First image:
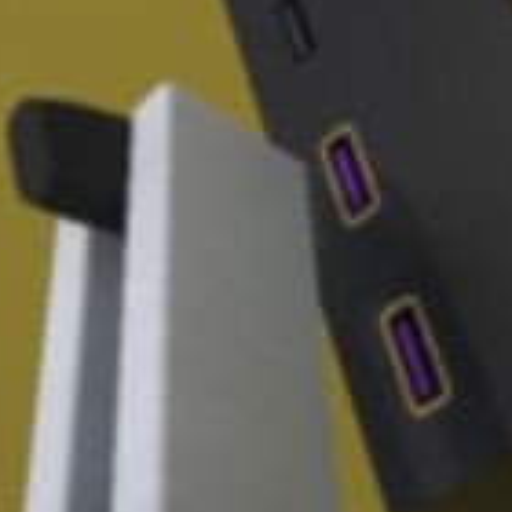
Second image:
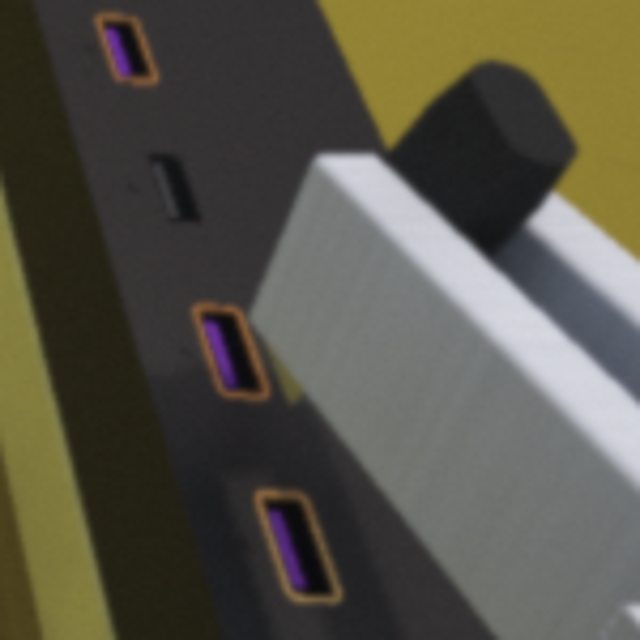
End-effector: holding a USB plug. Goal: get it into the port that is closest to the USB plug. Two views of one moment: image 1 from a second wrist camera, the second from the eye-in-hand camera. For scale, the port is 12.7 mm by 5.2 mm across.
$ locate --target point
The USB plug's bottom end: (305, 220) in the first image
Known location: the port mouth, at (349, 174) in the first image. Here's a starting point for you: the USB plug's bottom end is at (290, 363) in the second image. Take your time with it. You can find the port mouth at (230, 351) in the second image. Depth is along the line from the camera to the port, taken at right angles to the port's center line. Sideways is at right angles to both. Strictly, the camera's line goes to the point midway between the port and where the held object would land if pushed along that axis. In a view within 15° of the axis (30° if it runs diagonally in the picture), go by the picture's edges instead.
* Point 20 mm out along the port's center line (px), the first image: (249, 144)
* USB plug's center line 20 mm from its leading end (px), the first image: (194, 191)
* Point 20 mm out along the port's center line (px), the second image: (306, 261)
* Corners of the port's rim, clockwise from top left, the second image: (196, 309), (235, 311), (265, 394), (224, 392)
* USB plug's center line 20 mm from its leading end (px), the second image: (379, 266)
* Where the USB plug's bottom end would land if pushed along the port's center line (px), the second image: (243, 413)
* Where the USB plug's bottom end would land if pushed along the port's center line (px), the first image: (364, 235)

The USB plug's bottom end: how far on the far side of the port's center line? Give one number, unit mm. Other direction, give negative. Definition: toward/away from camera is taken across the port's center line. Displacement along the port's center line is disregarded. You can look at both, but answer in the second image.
-7

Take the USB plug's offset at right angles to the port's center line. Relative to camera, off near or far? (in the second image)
Near

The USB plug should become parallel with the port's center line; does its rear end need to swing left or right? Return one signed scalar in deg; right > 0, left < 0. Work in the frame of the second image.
0

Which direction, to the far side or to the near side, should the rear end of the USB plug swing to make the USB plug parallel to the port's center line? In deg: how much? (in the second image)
0°

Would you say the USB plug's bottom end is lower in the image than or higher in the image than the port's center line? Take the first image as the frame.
Lower
